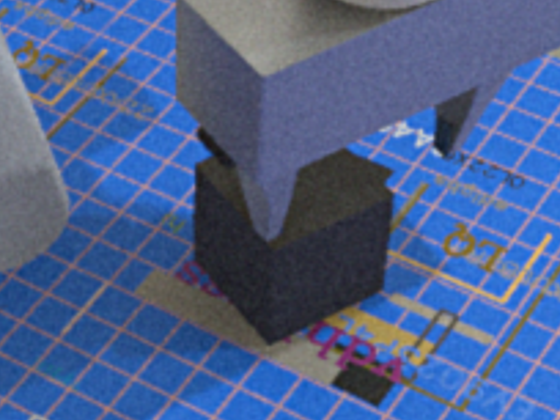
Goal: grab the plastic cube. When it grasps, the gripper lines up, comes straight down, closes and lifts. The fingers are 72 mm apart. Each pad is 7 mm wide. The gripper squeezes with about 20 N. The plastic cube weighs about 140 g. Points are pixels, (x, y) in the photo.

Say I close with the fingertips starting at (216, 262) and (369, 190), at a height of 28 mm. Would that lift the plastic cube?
Yes.
